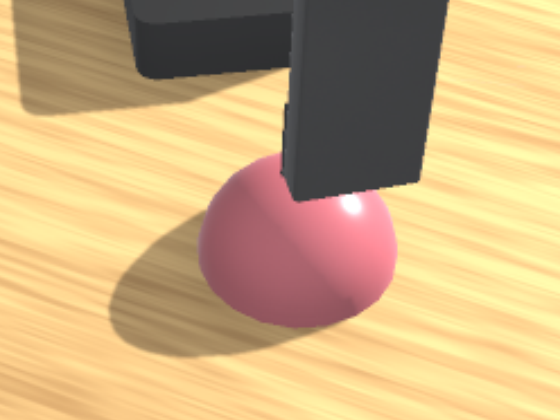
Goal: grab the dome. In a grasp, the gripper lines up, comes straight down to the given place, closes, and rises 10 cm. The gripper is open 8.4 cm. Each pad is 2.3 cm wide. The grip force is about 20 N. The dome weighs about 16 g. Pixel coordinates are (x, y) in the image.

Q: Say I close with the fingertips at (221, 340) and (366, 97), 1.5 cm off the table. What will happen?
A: It slips out of the fingers as they lift.
